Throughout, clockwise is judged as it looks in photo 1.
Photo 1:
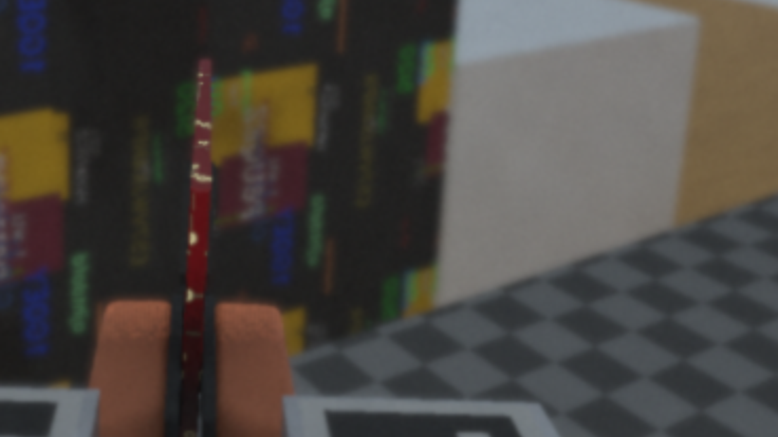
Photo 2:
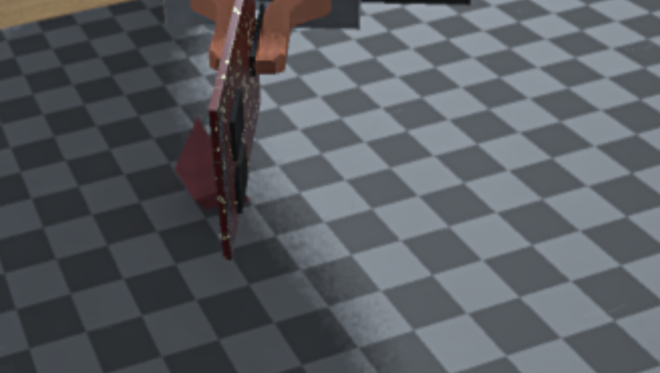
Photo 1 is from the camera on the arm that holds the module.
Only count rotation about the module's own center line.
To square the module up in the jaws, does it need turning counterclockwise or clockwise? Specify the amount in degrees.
counterclockwise, 1 degree
